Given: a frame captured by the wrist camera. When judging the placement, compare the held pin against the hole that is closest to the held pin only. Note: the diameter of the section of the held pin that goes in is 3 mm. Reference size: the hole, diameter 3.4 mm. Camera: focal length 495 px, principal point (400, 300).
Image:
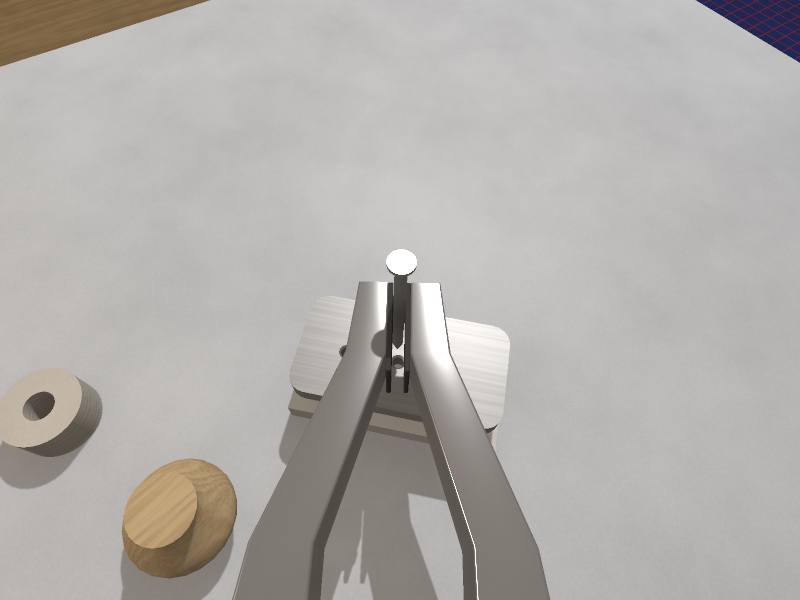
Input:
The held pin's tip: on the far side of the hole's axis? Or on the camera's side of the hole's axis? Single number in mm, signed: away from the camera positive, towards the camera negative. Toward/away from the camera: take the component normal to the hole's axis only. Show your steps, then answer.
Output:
Leading end at (397, 348), hole at (398, 361)
Gap along the axis ≈ 3.7 mm
Pushed straight in, it lands at (397, 353)
Its miss has a component of 8.3 px away from the camera
Scale that way ≈ 3.1 px/mm
Offset = 8.3 / 3.1 = 2.7 mm
Answer: 2.7
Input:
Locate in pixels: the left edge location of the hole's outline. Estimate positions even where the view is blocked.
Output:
(392, 361)
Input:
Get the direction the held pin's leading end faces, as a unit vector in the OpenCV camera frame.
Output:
[-0.02, 0.50, 0.86]
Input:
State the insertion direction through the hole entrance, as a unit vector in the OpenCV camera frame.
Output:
[-0.02, 0.50, 0.87]
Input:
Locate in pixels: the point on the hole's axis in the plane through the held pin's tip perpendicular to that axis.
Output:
(398, 356)
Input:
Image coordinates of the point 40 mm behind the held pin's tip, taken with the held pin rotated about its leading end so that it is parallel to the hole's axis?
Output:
(399, 274)
